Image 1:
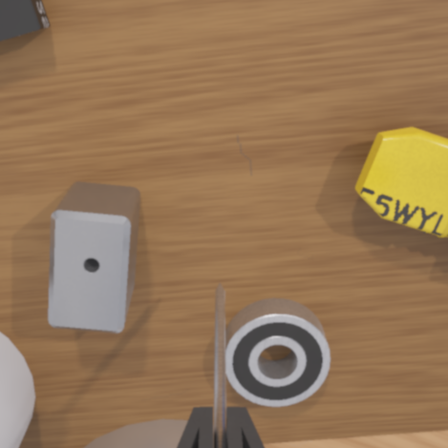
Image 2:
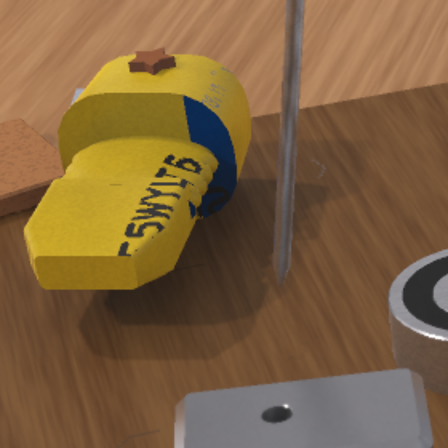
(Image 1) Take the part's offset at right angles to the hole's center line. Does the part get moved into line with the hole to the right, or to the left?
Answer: left
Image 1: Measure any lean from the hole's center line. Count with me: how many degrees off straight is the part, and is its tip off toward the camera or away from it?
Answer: 10 degrees, toward the camera.
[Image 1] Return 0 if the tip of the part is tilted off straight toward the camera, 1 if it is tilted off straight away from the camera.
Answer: 0
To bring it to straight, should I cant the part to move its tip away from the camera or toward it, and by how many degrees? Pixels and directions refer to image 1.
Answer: Tip away from the camera, 10°
